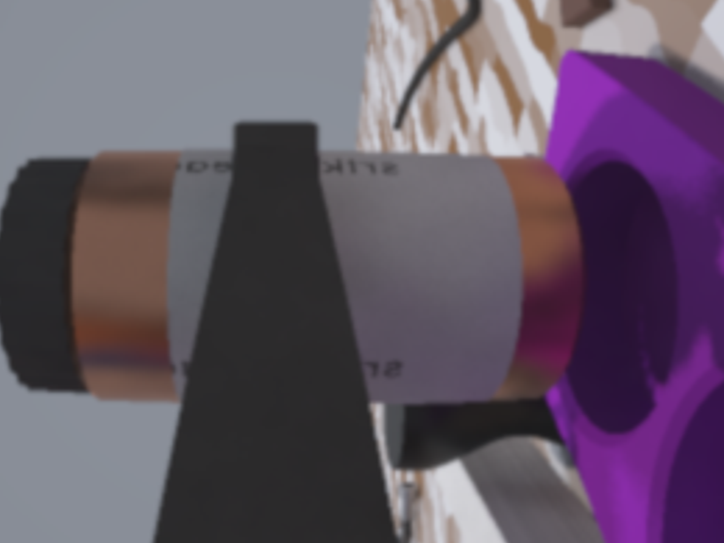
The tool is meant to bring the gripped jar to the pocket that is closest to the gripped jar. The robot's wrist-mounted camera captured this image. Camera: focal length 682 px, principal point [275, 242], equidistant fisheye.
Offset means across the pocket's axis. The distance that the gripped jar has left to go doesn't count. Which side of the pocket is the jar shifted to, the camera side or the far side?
The far side, 9.2 mm.
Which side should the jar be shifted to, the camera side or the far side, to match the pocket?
The camera side, 9.2 mm.
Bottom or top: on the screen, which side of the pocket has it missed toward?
top
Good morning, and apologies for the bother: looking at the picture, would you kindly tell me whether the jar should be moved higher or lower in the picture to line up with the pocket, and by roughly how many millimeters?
Lower, by 4.2 mm
